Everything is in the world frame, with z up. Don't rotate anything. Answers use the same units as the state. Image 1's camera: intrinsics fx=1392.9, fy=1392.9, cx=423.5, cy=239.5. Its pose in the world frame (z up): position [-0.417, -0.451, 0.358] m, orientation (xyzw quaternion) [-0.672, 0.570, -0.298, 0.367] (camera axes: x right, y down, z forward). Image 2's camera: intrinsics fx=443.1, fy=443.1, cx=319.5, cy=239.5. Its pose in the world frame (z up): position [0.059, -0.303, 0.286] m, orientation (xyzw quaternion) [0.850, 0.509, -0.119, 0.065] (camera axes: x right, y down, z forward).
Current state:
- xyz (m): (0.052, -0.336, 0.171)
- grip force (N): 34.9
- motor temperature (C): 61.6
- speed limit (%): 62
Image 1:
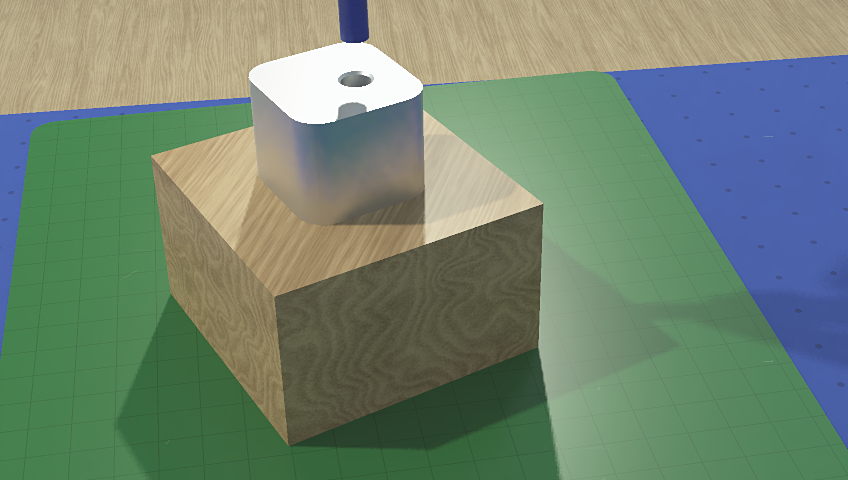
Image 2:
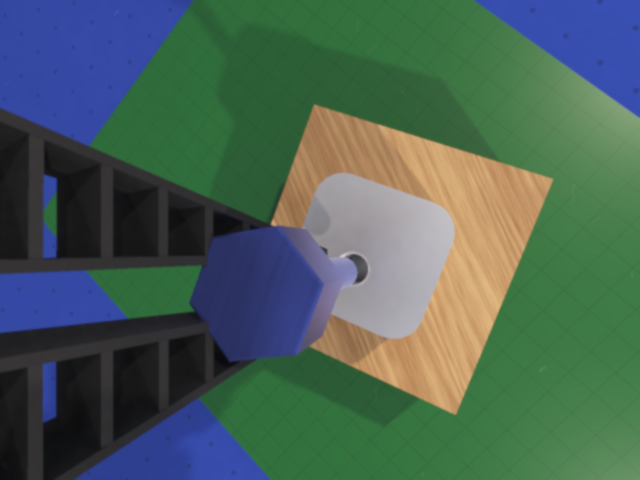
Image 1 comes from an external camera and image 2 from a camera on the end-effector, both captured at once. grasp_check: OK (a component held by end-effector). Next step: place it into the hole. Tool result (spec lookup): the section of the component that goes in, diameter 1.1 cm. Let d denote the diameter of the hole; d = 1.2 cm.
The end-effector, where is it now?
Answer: (0.052, -0.336, 0.171)
